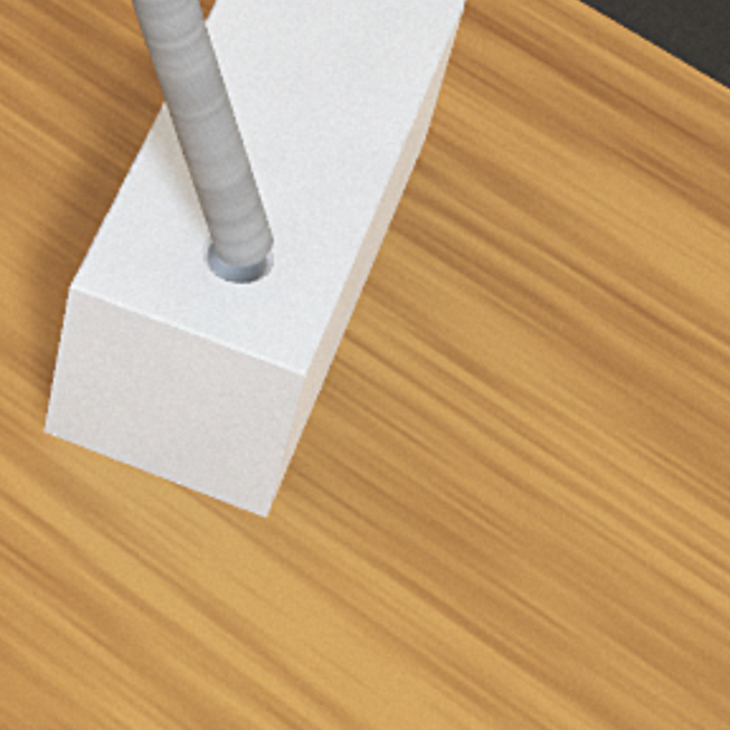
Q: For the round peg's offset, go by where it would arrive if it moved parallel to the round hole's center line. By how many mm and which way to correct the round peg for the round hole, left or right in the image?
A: 0.6 mm left

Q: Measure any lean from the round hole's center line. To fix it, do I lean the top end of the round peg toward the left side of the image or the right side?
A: Right side
